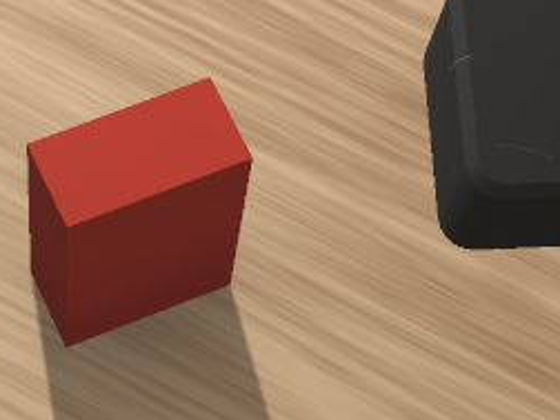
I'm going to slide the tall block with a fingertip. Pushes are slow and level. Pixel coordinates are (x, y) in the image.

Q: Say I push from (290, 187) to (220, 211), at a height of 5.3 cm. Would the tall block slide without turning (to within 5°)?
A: No
